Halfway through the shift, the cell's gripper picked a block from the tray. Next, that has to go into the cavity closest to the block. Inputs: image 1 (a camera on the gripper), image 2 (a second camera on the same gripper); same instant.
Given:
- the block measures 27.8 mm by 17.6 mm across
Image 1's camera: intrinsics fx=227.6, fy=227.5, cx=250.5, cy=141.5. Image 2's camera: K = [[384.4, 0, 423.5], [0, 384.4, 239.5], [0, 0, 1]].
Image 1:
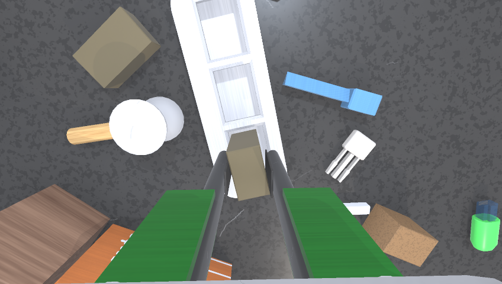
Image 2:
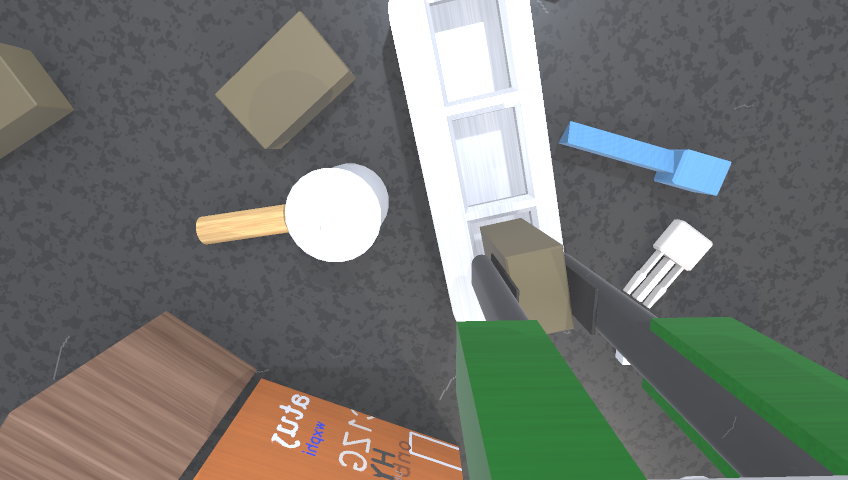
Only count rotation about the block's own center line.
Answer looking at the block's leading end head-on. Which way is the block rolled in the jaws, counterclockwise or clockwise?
Clockwise
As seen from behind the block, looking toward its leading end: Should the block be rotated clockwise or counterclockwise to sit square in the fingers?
Clockwise
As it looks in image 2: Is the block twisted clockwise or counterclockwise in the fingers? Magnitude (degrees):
Counterclockwise, 12 degrees
